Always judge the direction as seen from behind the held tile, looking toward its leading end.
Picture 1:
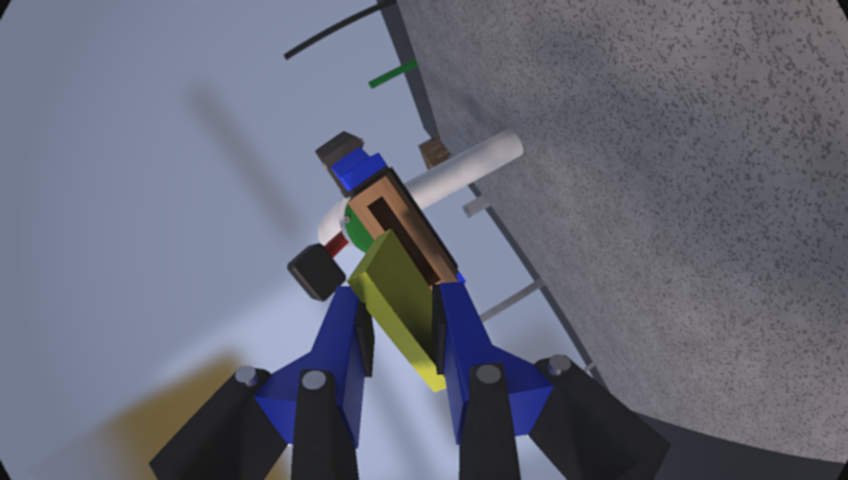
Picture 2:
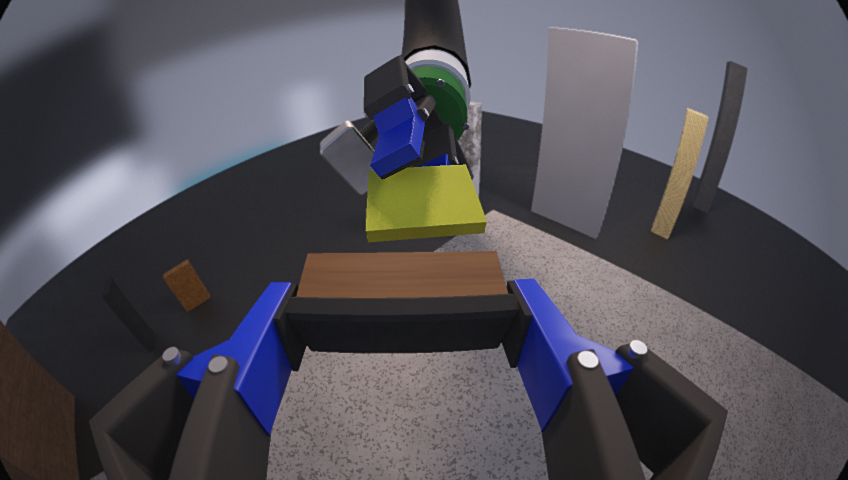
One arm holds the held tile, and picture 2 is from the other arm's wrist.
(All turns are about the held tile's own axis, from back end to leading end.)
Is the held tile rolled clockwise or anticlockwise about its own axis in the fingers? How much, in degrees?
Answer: 30.3° anticlockwise
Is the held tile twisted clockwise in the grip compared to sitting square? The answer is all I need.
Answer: No
